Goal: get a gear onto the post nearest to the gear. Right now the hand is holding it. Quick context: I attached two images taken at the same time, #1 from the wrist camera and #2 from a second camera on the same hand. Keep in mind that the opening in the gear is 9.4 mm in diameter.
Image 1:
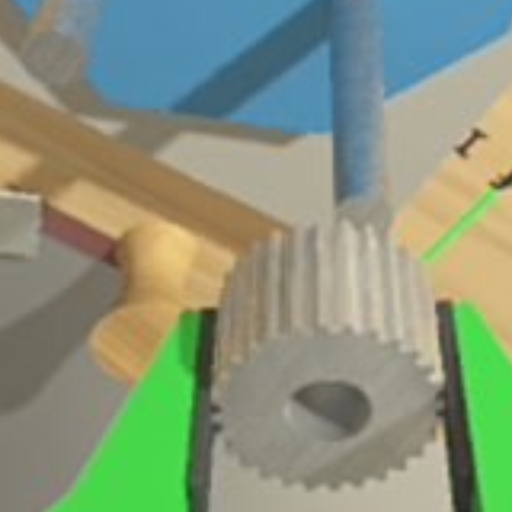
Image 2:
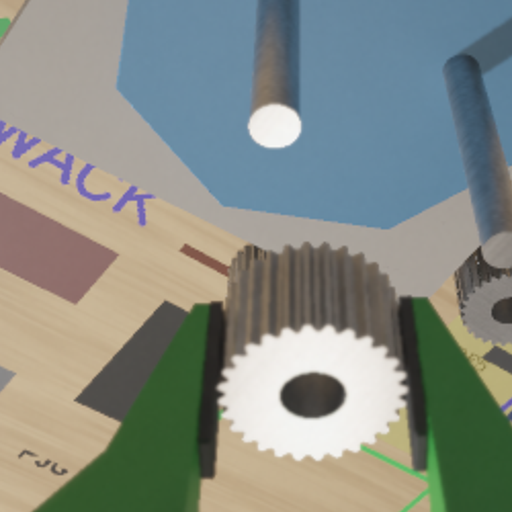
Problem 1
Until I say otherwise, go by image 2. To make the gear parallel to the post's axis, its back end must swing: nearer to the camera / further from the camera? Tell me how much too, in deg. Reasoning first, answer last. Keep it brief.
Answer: If it were straight, the gear would be seen about 45° from end-on
It's seen about 45° from end-on
Its back end leans 45 - 45 = 0°
Answer: 0°

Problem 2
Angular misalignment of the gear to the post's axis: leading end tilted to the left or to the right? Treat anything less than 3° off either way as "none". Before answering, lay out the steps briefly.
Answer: Leading end at (311, 308)
10 mm back along its center line: (312, 360)
If it were straight, that would be at (312, 360)
The difference has a component of 0.0 px to the right
At about 7.19 px/mm, that's 0.0 / 7.19 = 0.0 mm
Its back end leans asin(0.0 / 10) = 0° that way
Answer: none

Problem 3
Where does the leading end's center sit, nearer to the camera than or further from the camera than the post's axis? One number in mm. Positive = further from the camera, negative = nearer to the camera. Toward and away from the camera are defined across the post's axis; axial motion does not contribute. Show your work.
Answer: Image 2: leading end at (311, 308), post at (274, 126)
Image 1: leading end at (326, 302), post at (364, 218)
Let g be the gap along the axis, d the offset away from image 2's camera, and s the offset to the right in image 2
s ≈ 5.8 mm
In image 2 it looks 26.3 mm out along the axis: 0.58 g + 0.81 d - 0.02 s = 26.3
In image 1 it looks 9.5 mm out along the axis: 0.66 g - 0.75 d - 0.05 s = 9.5
Solving: g = 28.6 mm, d = 12.1 mm
Answer: 12.1

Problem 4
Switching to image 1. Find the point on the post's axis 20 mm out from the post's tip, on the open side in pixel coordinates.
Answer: (370, 323)

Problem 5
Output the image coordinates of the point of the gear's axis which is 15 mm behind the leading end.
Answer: (328, 403)

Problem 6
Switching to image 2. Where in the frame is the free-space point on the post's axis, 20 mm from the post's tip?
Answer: (272, 205)

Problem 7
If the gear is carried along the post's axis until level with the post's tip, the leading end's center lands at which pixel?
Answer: (309, 184)

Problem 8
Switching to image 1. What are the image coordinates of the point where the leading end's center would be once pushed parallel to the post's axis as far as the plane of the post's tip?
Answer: (323, 150)
